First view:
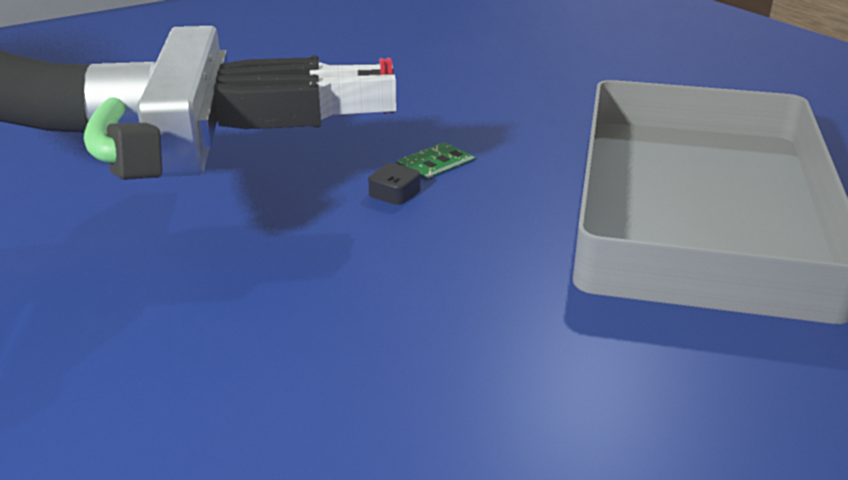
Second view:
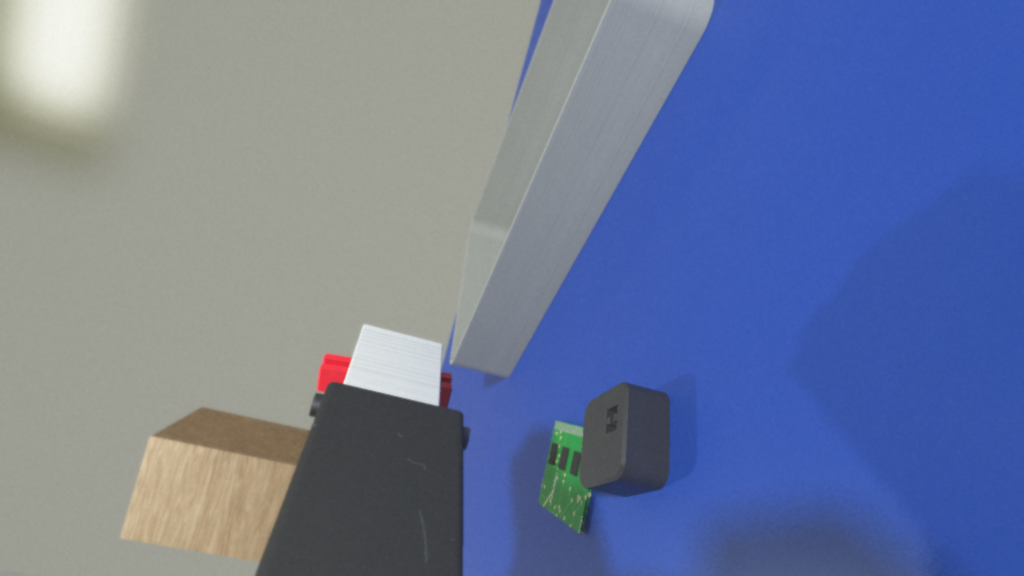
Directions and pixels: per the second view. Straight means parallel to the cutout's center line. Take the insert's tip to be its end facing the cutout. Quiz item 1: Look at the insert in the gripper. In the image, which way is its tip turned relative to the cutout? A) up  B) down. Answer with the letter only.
A
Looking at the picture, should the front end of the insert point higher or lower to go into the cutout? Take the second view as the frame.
lower
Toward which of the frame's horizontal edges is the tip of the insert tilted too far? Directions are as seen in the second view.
Toward the top edge
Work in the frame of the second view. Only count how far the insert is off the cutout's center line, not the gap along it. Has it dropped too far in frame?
Yes
